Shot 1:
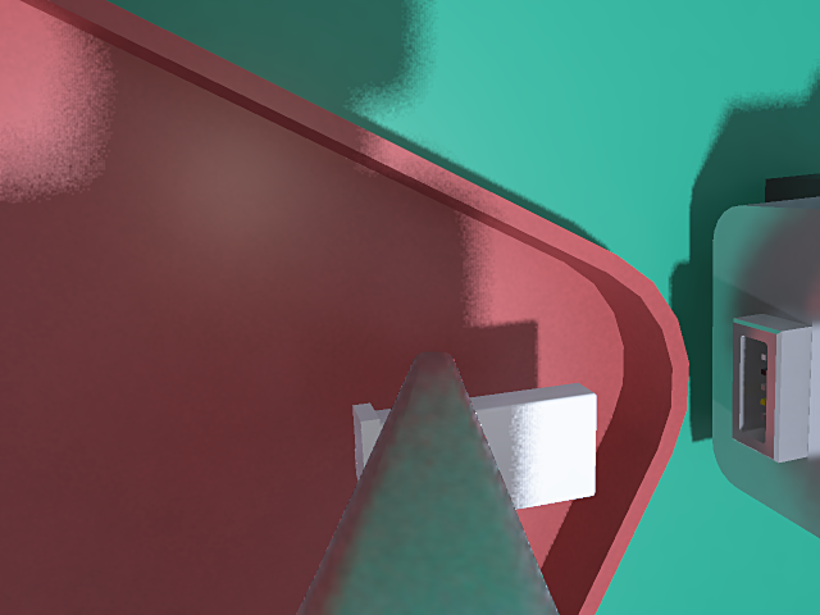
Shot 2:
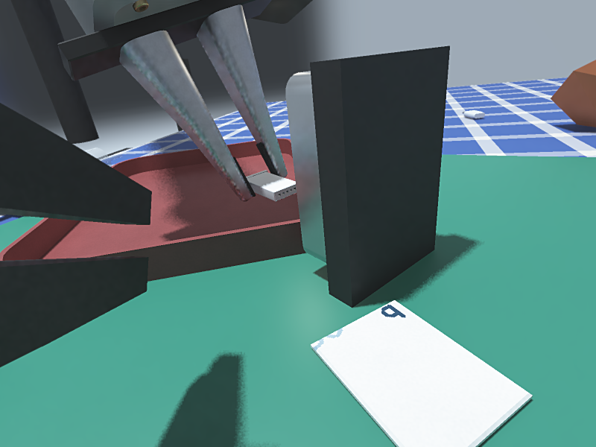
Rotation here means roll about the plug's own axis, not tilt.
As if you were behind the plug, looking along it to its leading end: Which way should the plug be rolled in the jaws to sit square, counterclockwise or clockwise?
clockwise
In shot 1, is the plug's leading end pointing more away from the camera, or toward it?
away
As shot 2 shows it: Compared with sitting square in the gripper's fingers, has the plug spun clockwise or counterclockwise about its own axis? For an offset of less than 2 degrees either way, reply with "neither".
clockwise
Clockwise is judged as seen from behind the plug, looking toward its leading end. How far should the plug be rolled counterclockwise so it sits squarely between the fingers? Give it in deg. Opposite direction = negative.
-11
